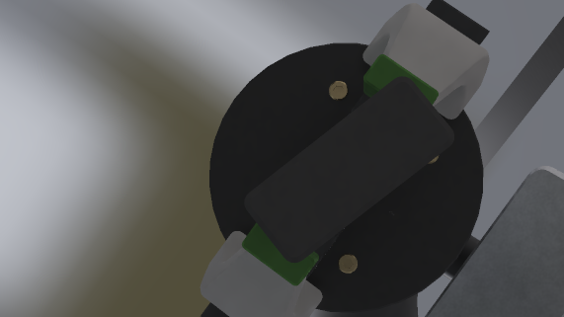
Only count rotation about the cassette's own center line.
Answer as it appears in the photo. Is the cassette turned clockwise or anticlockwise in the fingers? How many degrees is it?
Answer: Clockwise, 16 degrees
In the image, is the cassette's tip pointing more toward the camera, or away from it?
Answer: Toward
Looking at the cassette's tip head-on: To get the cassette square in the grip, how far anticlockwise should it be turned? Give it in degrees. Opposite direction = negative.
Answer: 16
